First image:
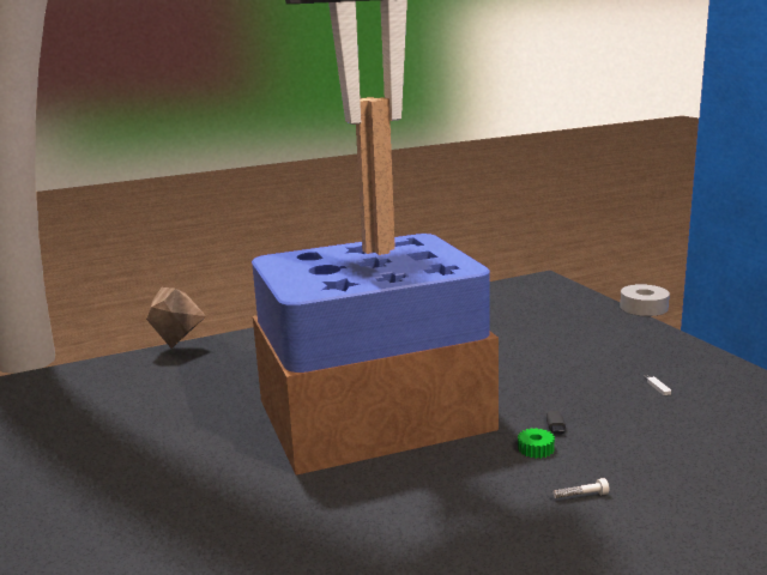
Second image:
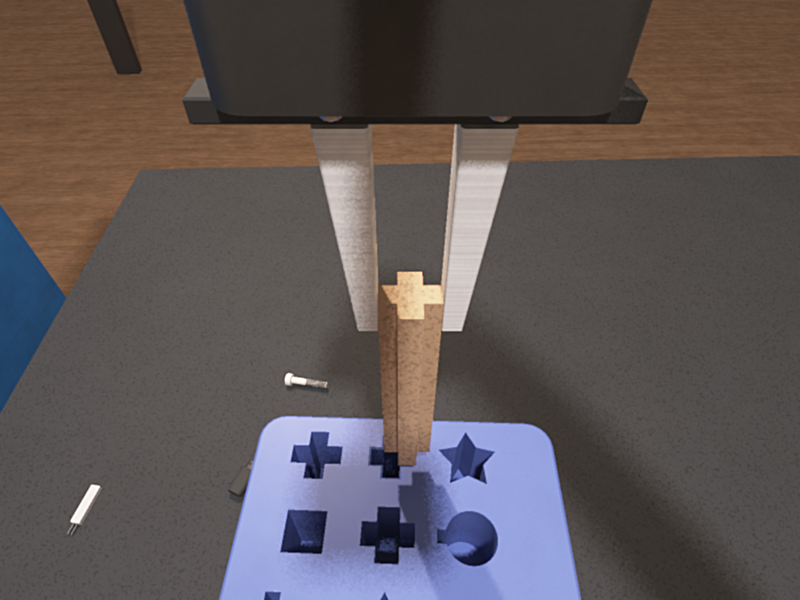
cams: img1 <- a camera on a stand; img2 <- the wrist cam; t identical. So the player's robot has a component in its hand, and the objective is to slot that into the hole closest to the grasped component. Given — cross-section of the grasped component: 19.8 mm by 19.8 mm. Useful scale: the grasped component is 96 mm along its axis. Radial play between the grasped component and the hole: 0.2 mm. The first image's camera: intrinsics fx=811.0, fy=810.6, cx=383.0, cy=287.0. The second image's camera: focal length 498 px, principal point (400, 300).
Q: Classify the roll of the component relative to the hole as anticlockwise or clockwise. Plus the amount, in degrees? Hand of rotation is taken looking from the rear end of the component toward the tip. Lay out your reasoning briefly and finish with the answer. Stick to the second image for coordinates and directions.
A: Across its tip, its midline runs from (384, 443) to (429, 443)
Matched to the hole, that would run from (384, 443) to (429, 444)
So it's rolled about 2° anticlockwise
Answer: Anticlockwise, 2 degrees

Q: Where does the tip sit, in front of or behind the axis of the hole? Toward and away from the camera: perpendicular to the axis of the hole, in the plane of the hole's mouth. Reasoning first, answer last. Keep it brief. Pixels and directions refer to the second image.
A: The second image: tip at (407, 443), hole at (391, 456)
The first image: tip at (378, 250), hole at (391, 277)
Let g be the gap along the axis, d the offset away from the second image's camera, and s the offset to the right in the second image
s ≈ 7.1 mm
In the second image it looks 5.3 mm out along the axis: 0.43 g + 0.9 d - 0.03 s = 5.3
In the first image it looks 17.7 mm out along the axis: 0.95 g - 0.3 d - 0.12 s = 17.7
Solving: g = 18.6 mm, d = -2.8 mm
Answer: In front

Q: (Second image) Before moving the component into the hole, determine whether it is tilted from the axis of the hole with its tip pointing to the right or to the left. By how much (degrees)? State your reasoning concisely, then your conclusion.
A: Tip at (407, 443)
50 mm back along its center line: (408, 380)
If it were straight, that would be at (408, 380)
The difference has a component of 0.0 px to the left
At about 2.7 px/mm, that's 0.0 / 2.7 = 0.0 mm
Its rear end leans asin(0.0 / 50) = 0° that way
Answer: 0 degrees

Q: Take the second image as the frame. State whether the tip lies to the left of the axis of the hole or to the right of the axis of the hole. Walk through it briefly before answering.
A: Tip at (407, 443), hole at (391, 456)
Gap along the axis ≈ 18.6 mm
Pushed straight in, it lands at (406, 462)
Its miss has a component of 14.9 px to the right
Scale that way ≈ 2.11 px/mm
Offset = 14.9 / 2.11 = 7.1 mm
Answer: Right
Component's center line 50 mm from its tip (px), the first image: (375, 174)
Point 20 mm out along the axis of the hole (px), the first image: (390, 247)
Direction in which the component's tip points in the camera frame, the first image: [0.04, 0.94, 0.33]
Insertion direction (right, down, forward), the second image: [0.00, 0.68, 0.73]
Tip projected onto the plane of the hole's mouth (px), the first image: (379, 277)
